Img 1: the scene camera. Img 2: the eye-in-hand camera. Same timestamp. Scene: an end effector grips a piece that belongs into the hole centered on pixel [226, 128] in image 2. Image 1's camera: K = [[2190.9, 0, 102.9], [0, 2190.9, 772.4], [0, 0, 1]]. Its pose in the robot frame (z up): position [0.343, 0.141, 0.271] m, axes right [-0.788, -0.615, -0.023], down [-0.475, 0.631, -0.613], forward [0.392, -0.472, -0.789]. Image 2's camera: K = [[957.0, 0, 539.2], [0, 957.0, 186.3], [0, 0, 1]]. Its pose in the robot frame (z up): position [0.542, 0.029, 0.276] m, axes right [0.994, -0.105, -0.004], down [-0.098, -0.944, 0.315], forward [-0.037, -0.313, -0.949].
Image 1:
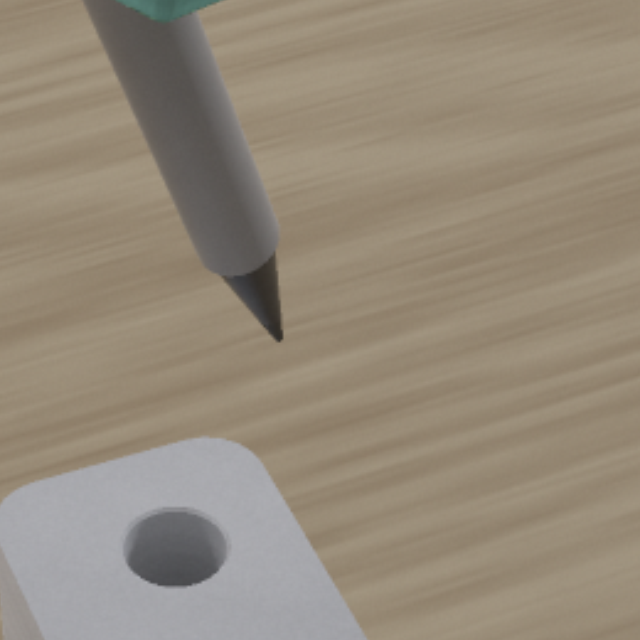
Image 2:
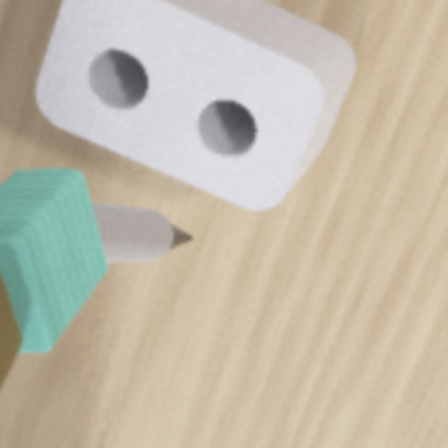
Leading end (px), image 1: (279, 338)
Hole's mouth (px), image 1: (175, 546)
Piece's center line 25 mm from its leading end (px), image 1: (232, 226)
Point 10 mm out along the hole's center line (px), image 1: (175, 492)
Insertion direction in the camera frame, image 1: [0.02, 0.61, 0.79]
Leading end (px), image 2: (190, 238)
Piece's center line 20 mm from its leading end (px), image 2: (151, 235)
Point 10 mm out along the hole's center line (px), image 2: (212, 139)
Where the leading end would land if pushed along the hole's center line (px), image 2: (227, 199)
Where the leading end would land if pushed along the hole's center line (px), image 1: (271, 483)
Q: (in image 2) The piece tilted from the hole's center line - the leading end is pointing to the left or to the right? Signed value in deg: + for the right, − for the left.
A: 0
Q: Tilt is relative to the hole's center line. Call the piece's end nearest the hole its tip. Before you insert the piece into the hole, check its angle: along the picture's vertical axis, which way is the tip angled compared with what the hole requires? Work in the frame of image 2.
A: Down
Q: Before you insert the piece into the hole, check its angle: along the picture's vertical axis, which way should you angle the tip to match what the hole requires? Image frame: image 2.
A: Up
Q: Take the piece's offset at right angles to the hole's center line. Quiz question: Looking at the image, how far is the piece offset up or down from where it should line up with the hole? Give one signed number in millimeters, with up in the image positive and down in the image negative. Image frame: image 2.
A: -17.4 mm
